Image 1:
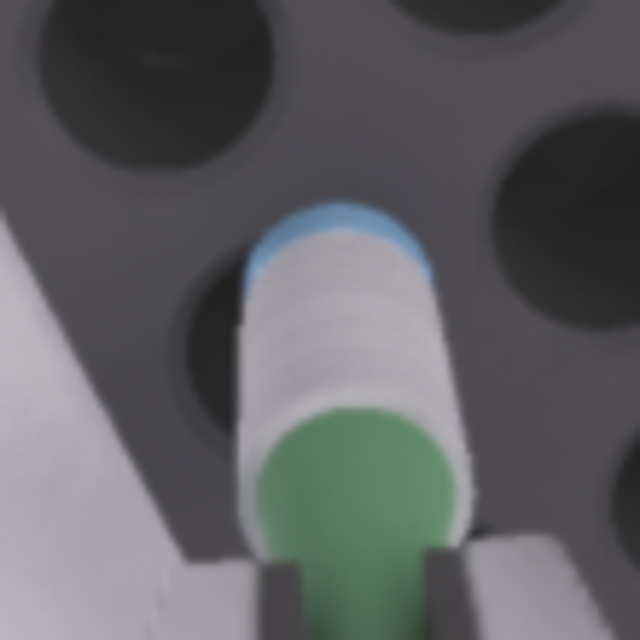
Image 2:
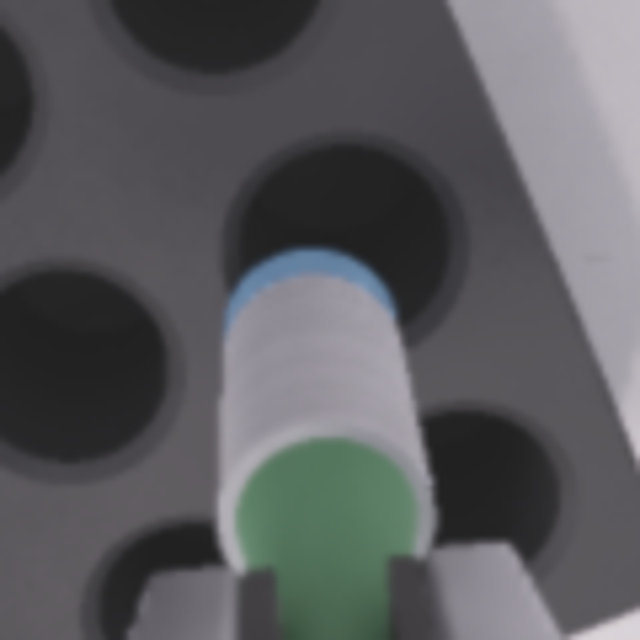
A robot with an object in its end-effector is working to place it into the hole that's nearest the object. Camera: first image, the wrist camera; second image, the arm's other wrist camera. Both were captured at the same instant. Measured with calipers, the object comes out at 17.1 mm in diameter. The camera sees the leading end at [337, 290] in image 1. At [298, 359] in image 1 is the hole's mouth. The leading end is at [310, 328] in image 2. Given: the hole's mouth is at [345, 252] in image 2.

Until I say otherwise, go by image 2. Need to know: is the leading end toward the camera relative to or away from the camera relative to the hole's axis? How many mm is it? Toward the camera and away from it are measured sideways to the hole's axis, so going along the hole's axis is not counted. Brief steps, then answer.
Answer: Image 2: leading end at [310, 328], hole at [345, 252]
Image 1: leading end at [337, 290], hole at [298, 359]
Let g be the gap along the axis, d the offset away from image 2's camera, and s the offset to the right in image 2
s ≈ -4.4 mm
In image 2 it looks 7.1 mm out along the axis: 0.31 g + 0.95 d + 0.03 s = 7.1
In image 1 it looks -6.3 mm out along the axis: 0.37 g - 0.93 d + 0.08 s = -6.3
Solving: g = 1.7 mm, d = 7.1 mm
So: Away, 7.1 mm

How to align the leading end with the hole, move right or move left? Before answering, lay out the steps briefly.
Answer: Leading end at [310, 328], hole at [345, 252]
Gap along the axis ≈ 1.7 mm
Pushed straight in, it lands at [309, 322]
Its miss has a component of 43.7 px left
Scale that way ≈ 9.98 px/mm
Offset = 43.7 / 9.98 = 4.4 mm
So: Right
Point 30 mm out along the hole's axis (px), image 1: [303, 495]
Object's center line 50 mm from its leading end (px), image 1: [358, 529]
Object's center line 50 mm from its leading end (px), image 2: [329, 549]
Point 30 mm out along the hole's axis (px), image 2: [361, 358]
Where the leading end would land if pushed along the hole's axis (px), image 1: [336, 284]
